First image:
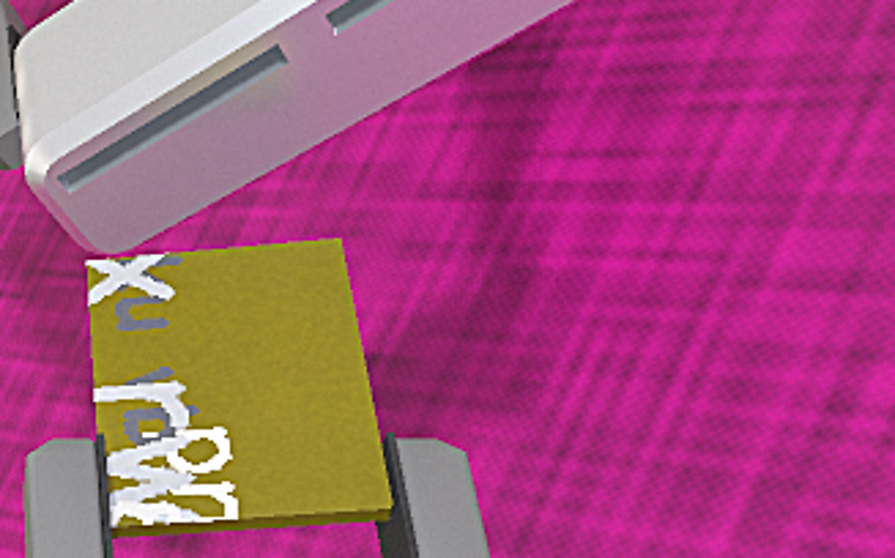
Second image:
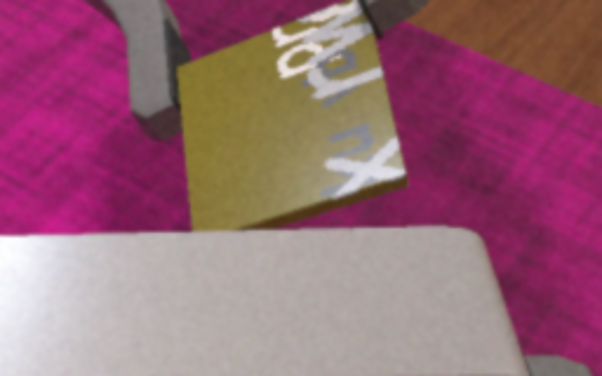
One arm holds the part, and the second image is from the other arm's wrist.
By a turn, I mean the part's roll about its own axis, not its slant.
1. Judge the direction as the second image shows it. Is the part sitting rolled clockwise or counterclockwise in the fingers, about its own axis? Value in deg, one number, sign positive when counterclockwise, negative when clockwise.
-8
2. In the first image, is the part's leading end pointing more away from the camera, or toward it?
Away
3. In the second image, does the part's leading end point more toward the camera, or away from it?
Toward
